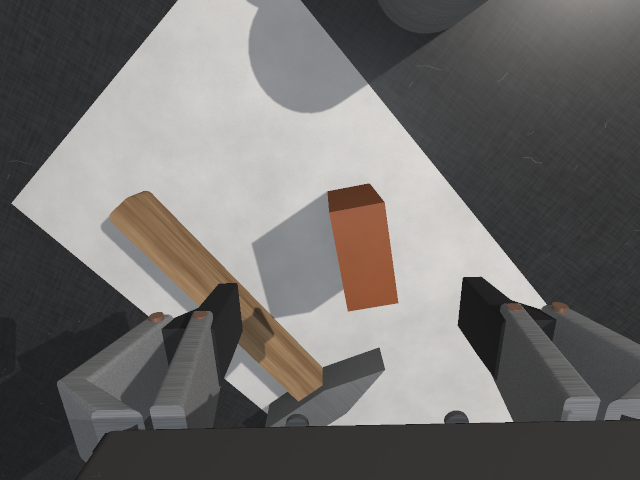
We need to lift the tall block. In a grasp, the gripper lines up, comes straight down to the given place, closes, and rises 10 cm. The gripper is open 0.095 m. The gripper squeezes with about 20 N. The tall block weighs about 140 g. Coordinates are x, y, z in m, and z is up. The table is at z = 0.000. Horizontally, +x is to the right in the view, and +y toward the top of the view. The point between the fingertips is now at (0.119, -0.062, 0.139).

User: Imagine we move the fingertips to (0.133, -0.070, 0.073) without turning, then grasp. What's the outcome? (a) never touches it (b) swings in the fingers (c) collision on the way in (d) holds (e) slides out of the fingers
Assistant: a

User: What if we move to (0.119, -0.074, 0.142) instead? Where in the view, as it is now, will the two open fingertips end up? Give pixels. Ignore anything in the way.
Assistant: (240, 337) and (459, 331)

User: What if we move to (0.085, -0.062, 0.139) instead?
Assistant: (161, 307) and (380, 302)

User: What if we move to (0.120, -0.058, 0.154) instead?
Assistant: (232, 319) and (477, 313)

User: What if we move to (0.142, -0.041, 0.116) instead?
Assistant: (296, 244) and (496, 239)
